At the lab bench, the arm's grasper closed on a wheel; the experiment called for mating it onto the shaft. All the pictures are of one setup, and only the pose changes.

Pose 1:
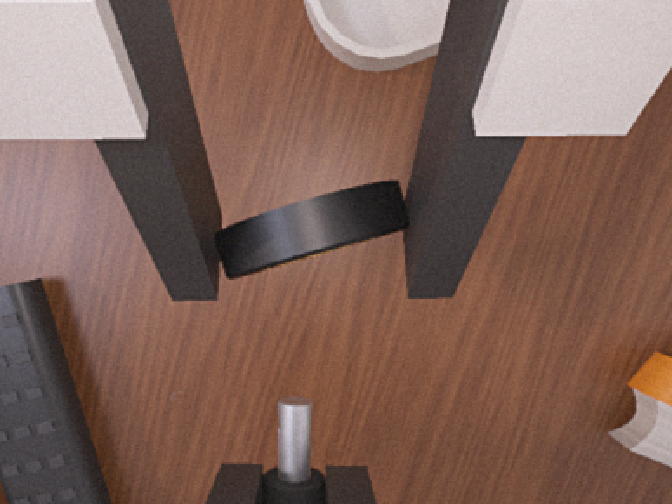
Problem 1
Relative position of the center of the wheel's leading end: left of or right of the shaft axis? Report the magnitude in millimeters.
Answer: Right, 4.4 mm

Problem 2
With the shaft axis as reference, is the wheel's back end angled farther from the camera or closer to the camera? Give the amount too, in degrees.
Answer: Farther, 3°
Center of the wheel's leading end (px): (318,254)

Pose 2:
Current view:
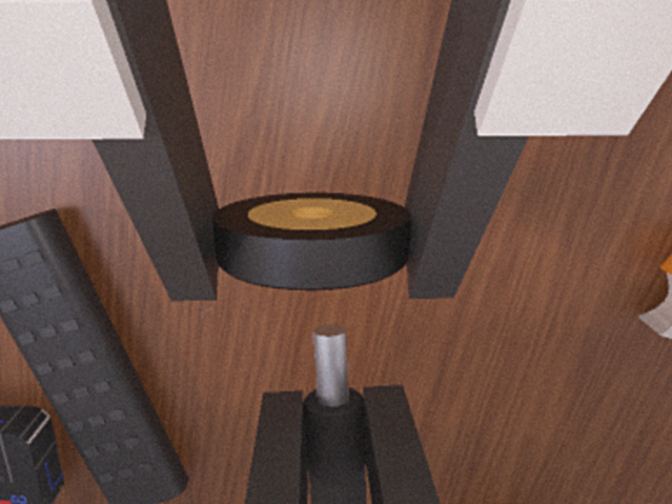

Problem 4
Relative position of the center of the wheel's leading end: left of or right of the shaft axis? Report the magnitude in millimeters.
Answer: Left, 3.1 mm

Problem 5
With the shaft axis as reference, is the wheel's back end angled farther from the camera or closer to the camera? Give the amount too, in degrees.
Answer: Closer, 2°
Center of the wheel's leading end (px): (312,258)

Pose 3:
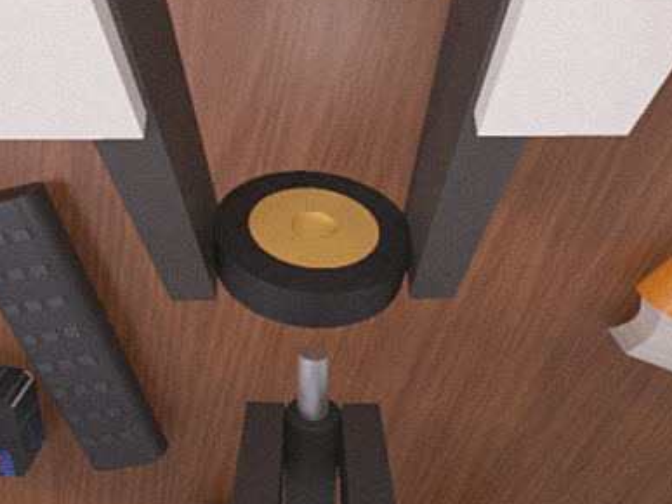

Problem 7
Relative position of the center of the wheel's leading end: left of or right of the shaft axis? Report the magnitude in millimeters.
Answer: Left, 1.5 mm

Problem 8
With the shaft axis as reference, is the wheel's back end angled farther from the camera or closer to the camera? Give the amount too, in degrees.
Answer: Closer, 15°
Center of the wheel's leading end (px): (310,262)

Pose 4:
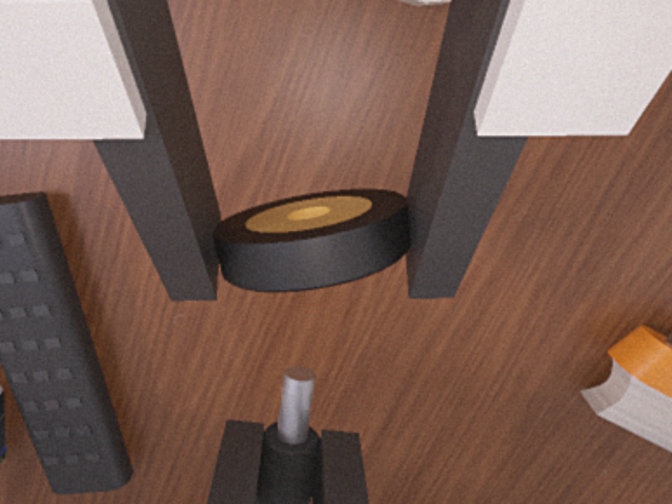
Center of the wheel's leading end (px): (315,258)

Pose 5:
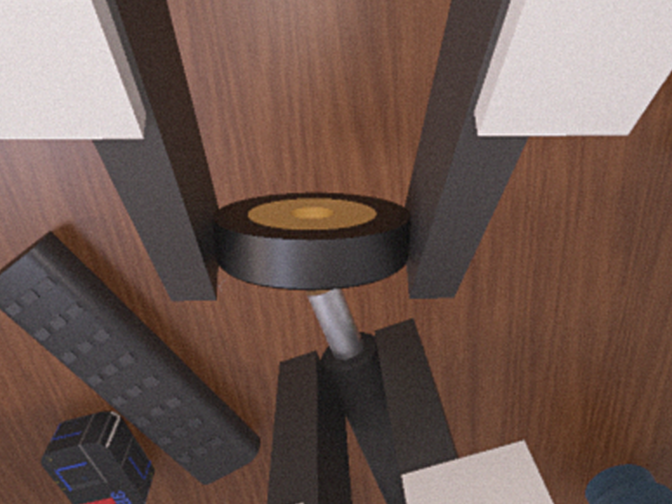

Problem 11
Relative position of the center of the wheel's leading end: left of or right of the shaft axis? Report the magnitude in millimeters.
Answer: Right, 0.5 mm

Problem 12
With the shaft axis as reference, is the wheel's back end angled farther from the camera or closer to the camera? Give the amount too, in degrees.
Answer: Farther, 3°
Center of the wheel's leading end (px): (312,258)

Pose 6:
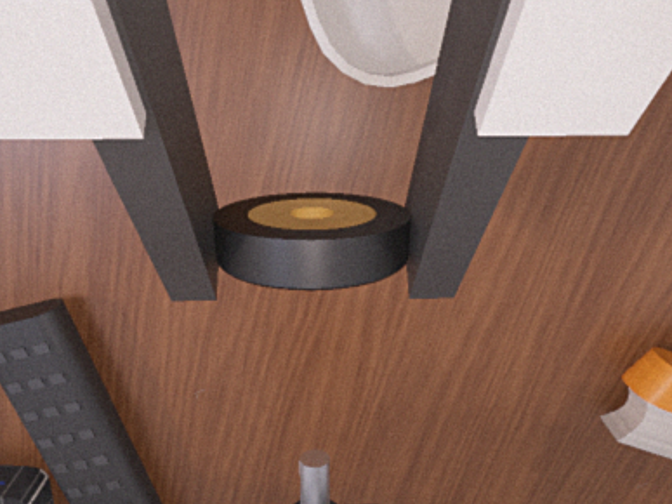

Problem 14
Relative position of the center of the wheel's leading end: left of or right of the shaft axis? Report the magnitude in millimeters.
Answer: 0.0 mm

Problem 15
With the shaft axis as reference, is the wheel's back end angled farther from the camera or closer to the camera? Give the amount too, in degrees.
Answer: 0°
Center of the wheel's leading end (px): (312,258)

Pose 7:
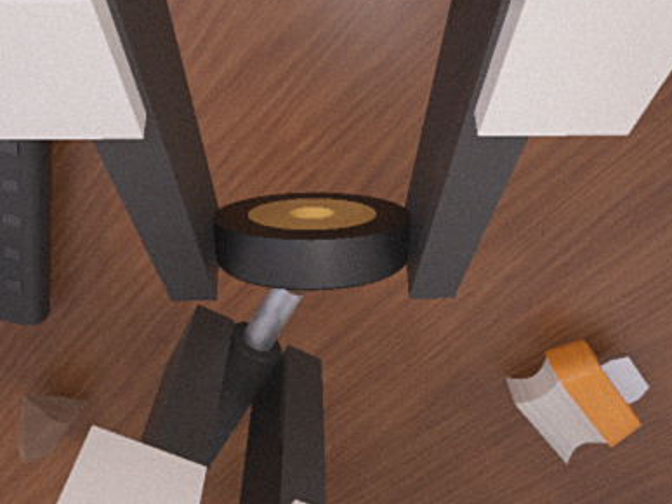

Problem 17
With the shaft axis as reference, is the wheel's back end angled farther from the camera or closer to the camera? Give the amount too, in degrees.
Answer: Farther, 3°
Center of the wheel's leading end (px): (312,258)
